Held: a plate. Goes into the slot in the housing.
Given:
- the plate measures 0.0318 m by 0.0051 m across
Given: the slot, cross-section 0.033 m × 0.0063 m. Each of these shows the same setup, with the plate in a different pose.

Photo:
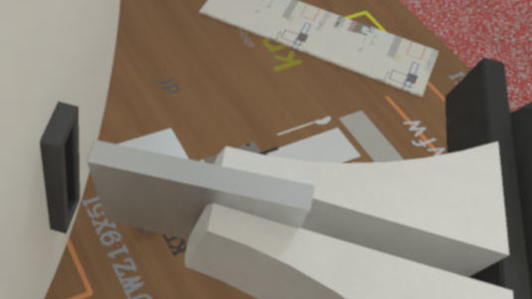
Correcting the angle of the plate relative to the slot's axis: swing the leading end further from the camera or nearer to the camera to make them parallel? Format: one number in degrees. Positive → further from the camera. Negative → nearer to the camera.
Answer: -6

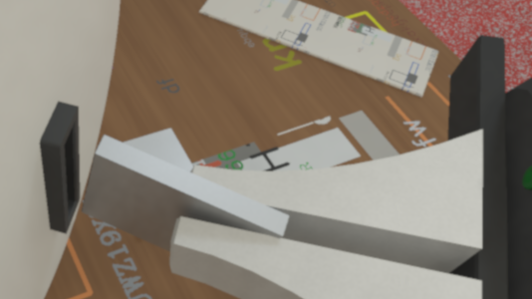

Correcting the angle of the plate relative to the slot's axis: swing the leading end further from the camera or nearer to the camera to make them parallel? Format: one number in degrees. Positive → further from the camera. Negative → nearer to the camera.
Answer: 4

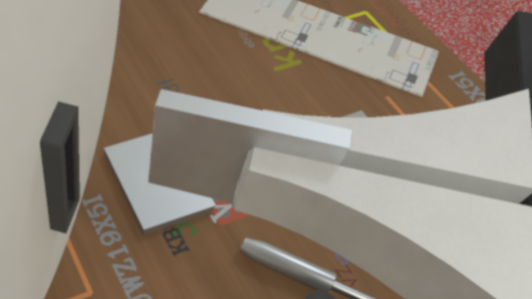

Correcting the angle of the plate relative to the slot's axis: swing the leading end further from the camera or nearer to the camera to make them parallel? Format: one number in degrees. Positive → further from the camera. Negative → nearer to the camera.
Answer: -2

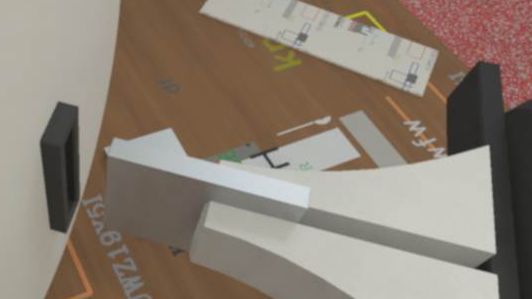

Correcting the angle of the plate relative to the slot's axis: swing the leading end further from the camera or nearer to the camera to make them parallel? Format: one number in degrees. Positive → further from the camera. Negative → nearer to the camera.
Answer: 0

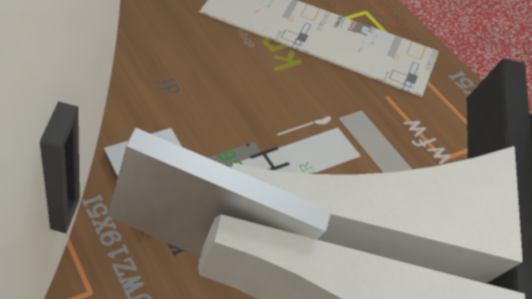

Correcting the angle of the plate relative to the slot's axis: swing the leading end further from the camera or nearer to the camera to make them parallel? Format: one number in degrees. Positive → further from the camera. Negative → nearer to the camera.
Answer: 2
